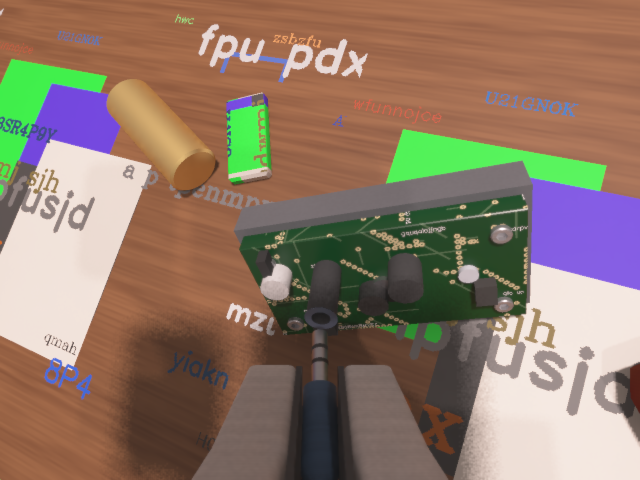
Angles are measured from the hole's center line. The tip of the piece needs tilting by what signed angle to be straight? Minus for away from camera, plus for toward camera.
+2°
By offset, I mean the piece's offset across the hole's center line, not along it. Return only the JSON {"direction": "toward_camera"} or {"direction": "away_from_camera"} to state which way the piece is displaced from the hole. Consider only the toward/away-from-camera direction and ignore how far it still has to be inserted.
{"direction": "away_from_camera"}
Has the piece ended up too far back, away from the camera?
Yes
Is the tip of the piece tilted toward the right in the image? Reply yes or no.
no
